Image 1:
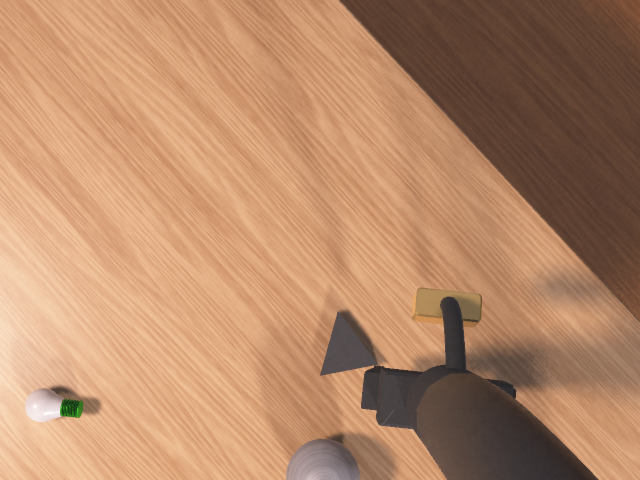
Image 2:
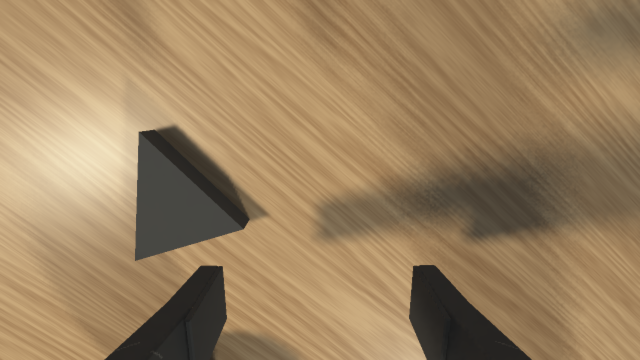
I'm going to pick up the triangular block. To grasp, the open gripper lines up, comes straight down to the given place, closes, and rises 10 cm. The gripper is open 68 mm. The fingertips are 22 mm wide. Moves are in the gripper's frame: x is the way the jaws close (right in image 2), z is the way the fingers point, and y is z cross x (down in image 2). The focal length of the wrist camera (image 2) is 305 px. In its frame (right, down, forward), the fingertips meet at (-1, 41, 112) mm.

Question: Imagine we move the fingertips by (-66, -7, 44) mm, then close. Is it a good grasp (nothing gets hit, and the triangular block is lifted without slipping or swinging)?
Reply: Yes

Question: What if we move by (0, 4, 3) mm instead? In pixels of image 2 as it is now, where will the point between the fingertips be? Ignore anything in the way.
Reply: (318, 296)

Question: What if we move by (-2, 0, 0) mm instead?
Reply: (312, 292)

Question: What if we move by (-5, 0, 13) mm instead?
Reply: (307, 273)
